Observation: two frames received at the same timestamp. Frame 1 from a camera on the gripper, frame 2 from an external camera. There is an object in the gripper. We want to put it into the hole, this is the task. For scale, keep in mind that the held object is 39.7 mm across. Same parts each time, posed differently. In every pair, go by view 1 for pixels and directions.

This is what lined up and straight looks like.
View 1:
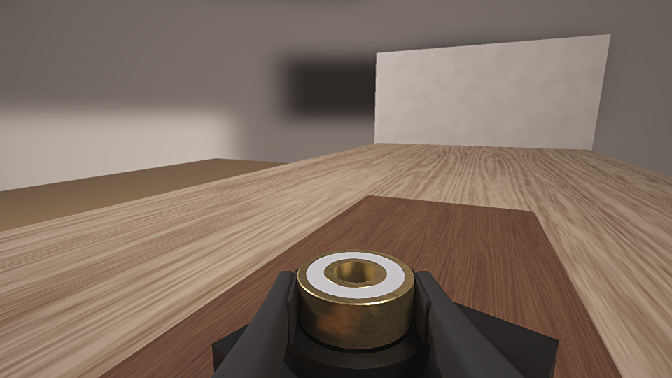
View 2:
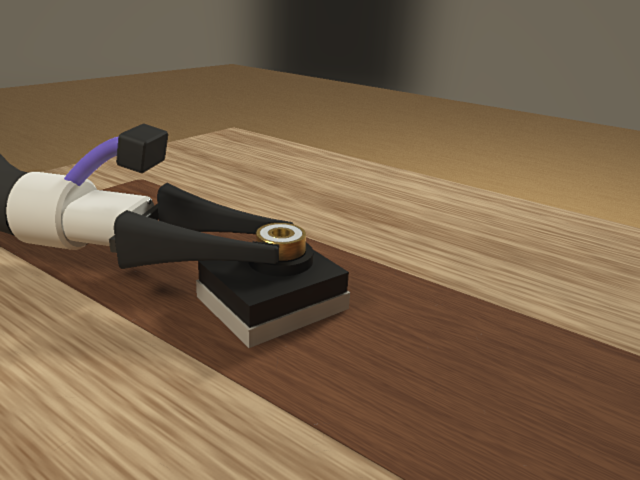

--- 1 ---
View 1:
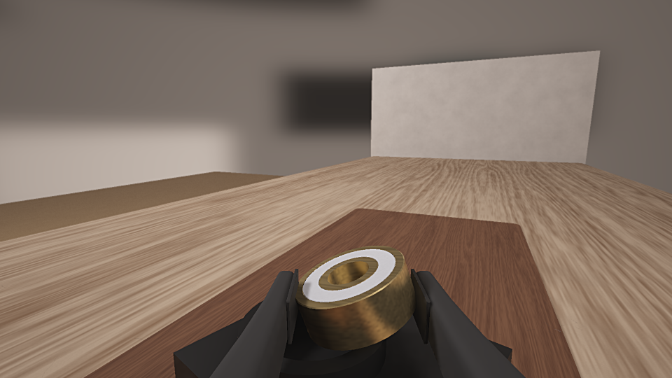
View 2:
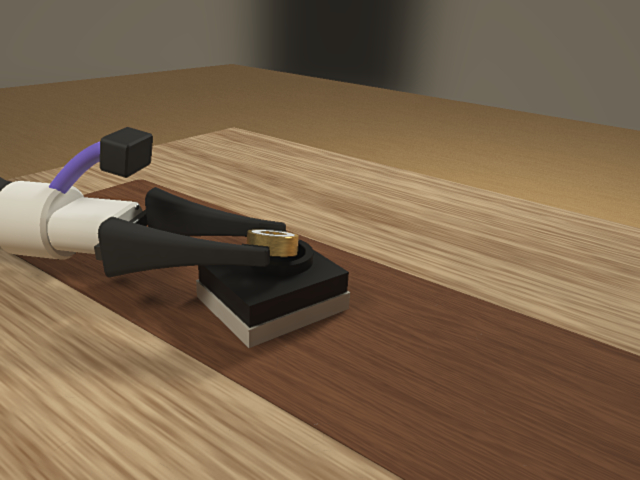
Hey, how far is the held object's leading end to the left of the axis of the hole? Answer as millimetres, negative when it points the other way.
-17

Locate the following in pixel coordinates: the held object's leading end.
(361, 309)

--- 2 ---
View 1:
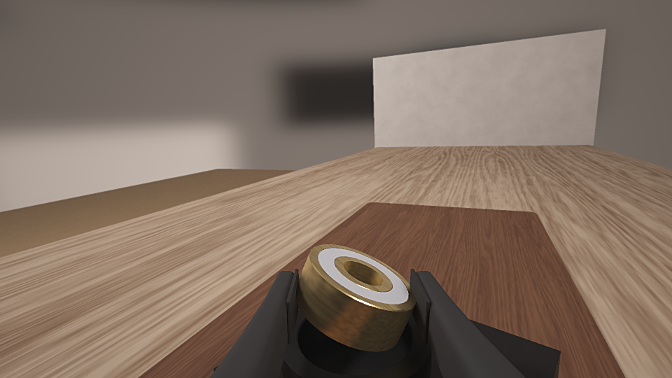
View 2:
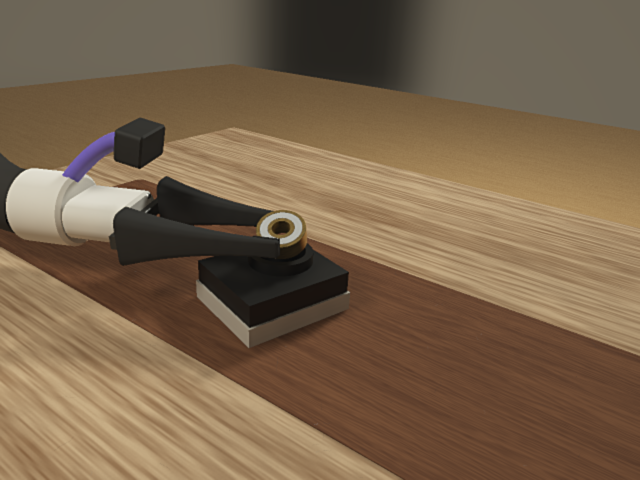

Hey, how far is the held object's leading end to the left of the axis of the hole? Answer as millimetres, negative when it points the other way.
2

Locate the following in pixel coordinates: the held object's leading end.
(347, 308)

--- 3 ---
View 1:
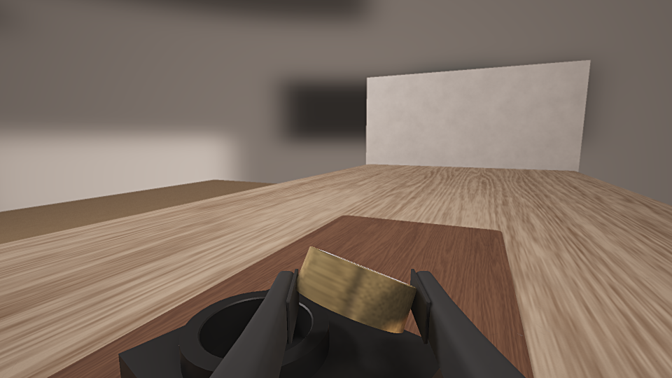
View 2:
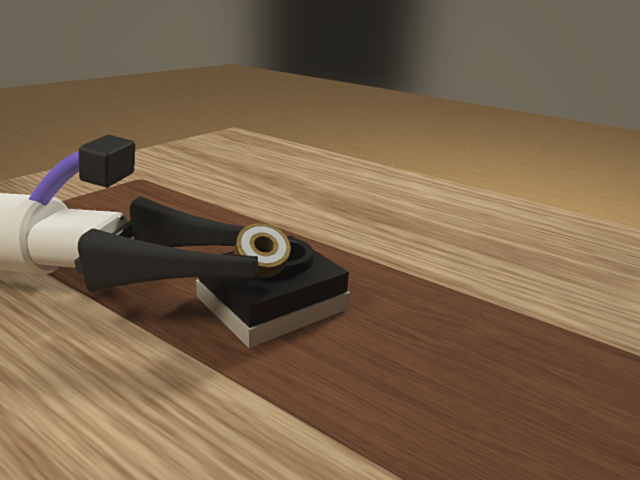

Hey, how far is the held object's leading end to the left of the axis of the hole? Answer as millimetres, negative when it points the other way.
-32

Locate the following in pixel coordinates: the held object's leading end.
(347, 307)
